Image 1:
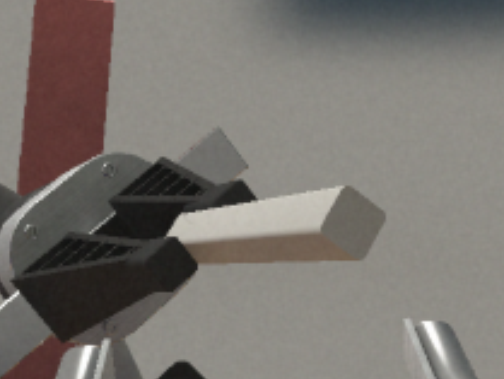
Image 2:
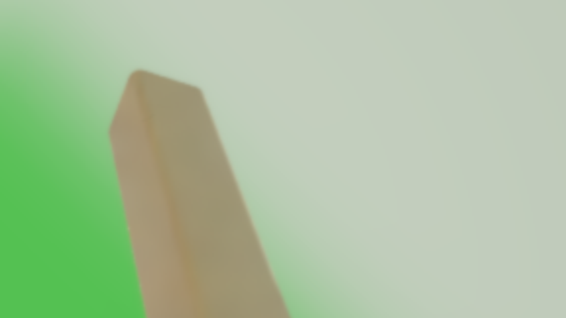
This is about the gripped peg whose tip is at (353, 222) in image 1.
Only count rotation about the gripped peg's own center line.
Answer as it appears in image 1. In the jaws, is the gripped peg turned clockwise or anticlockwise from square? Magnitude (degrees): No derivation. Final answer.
18° anticlockwise
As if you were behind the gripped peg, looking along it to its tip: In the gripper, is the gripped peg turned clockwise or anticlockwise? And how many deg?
18° clockwise
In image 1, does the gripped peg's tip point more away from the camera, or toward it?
Toward
